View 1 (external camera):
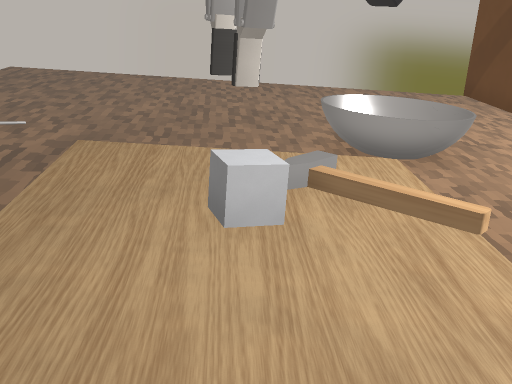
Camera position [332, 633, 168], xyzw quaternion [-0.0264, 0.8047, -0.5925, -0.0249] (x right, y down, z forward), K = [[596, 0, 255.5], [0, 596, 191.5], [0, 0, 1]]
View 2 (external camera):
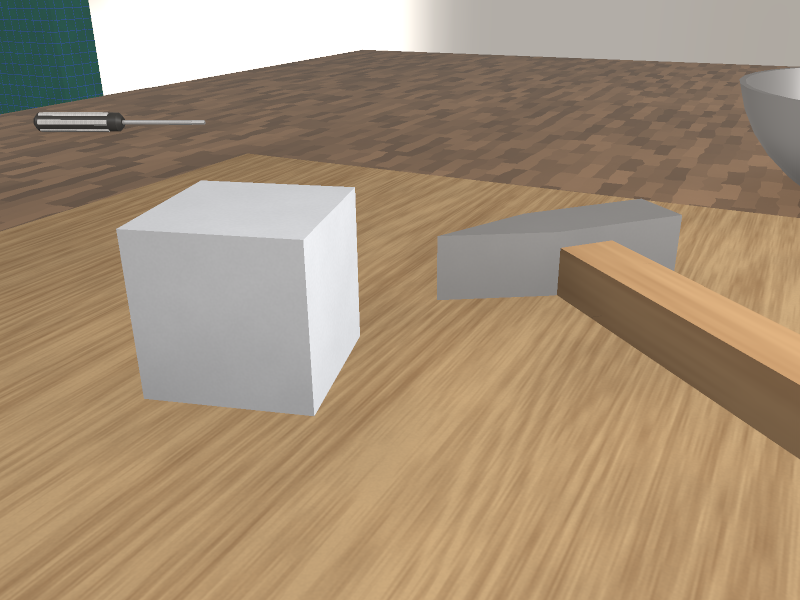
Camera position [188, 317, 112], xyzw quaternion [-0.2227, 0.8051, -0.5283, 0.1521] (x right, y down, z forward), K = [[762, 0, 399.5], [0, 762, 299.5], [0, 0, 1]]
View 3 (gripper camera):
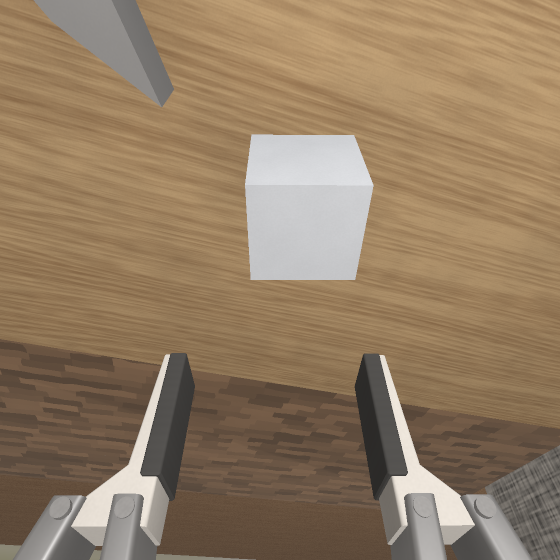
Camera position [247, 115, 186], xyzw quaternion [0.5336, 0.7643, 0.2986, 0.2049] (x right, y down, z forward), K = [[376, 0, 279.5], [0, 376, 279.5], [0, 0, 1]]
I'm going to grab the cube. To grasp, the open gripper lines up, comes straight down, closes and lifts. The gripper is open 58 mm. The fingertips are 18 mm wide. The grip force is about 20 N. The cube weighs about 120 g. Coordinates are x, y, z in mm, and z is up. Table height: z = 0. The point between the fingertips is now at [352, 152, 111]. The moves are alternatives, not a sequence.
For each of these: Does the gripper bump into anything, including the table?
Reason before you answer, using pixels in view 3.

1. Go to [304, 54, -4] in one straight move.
Path of the gripper's tip: [275, 370] to [99, 38]
Height above the table: 111 mm to -4 mm
After 84 mm, a finger hits the cube at [259, 184].
Answer: Yes

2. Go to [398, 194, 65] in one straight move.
Path of the gripper's tip: [275, 370] to [319, 359]
Height above the table: 111 mm to 65 mm
Nothing is in the way.
Answer: No
